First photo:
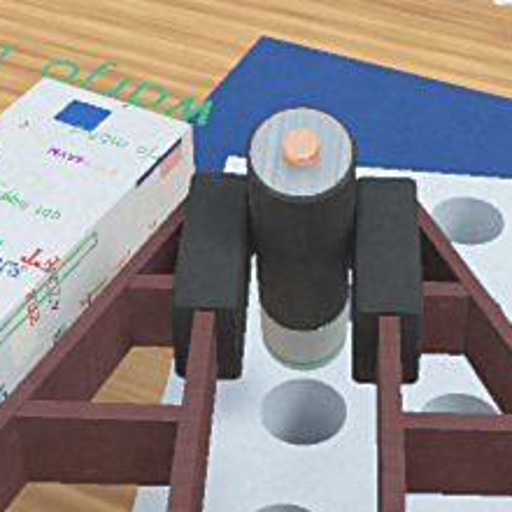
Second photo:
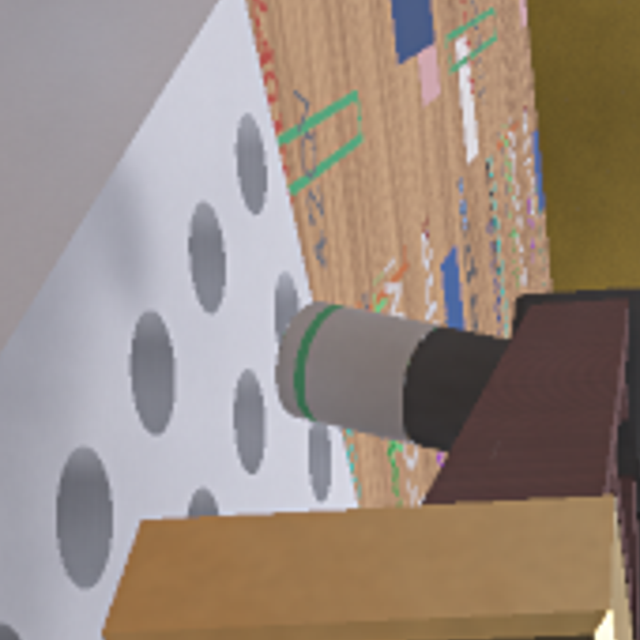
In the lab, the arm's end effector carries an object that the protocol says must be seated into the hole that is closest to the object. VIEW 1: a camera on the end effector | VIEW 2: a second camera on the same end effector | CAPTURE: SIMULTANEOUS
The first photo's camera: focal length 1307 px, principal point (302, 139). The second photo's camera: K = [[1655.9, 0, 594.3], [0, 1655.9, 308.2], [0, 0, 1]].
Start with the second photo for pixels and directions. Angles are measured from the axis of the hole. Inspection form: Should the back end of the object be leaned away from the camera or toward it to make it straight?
The back end should be leaned 18° away from the camera.
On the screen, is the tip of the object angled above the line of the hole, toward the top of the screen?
Yes
